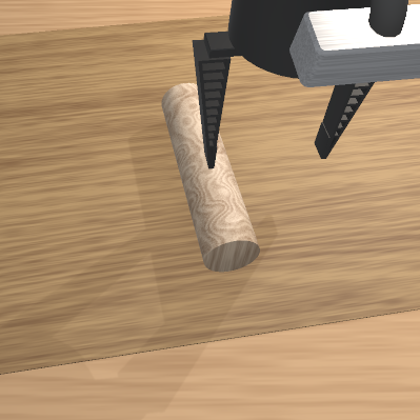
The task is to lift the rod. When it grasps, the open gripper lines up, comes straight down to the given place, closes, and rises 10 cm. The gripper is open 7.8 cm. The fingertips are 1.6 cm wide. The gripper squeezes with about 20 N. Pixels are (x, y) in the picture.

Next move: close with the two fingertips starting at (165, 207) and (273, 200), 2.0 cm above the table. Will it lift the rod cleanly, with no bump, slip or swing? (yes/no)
yes
